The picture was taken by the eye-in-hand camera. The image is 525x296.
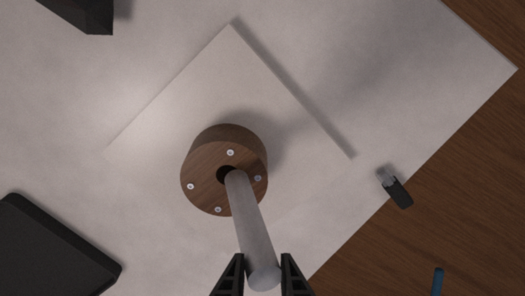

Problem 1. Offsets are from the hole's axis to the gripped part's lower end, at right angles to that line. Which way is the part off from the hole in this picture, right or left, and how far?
Right, 7 mm
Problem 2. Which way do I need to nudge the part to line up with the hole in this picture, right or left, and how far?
Left, 7 mm
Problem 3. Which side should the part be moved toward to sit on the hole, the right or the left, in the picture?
left
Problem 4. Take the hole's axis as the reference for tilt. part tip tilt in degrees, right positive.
-13
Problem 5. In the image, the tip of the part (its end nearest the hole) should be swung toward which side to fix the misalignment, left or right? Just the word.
right
